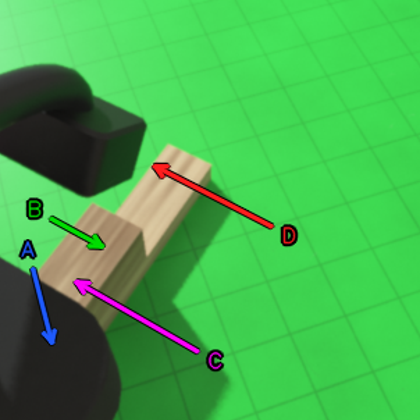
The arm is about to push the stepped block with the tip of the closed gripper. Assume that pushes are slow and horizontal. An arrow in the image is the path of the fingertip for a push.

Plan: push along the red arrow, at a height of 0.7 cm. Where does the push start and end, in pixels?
From (271, 226) to (155, 166)

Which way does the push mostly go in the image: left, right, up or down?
left

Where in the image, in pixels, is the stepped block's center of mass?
(112, 255)

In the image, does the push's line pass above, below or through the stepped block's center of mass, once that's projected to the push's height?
Above it

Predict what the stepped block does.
It slides, and turns counterclockwise by about 25° (seen from above).
